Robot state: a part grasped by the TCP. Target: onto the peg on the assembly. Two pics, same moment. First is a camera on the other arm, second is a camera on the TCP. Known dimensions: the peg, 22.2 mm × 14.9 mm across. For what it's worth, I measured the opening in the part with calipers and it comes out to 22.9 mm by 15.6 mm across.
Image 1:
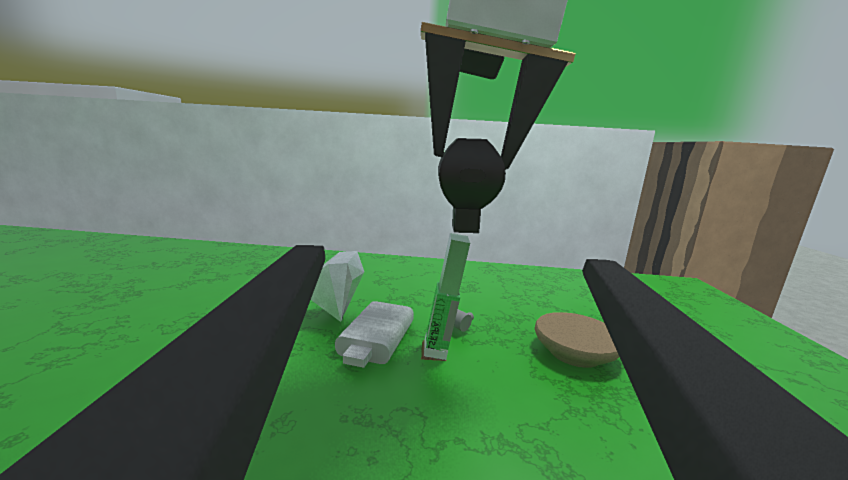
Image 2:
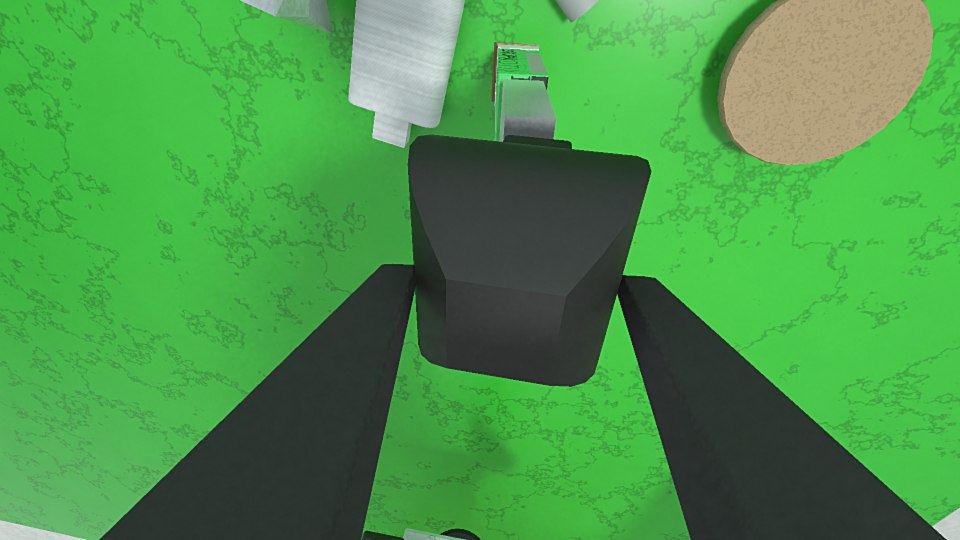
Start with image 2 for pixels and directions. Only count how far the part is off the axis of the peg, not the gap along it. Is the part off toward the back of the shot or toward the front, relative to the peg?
Toward the back

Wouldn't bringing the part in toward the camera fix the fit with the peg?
Yes

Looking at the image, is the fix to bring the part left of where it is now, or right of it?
The fix is to bring it left.

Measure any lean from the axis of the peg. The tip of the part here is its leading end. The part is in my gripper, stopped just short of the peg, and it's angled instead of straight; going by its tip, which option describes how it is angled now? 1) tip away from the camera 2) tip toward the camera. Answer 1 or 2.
1

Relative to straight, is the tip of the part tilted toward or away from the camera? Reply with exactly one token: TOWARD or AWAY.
AWAY

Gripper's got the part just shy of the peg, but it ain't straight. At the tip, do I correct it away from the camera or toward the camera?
Toward

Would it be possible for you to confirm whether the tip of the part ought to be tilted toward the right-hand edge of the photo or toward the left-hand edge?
It ought to be tilted toward the left-hand edge.

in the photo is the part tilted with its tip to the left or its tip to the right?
right

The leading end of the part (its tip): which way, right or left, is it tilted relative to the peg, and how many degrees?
Right, 8°
